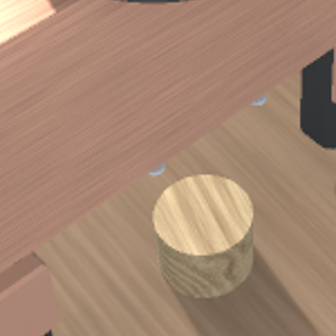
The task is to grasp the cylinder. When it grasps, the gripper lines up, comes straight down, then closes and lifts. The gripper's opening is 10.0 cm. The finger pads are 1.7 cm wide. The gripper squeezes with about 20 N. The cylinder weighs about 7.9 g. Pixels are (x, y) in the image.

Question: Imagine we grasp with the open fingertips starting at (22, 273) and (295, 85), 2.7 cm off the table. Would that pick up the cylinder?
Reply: No.
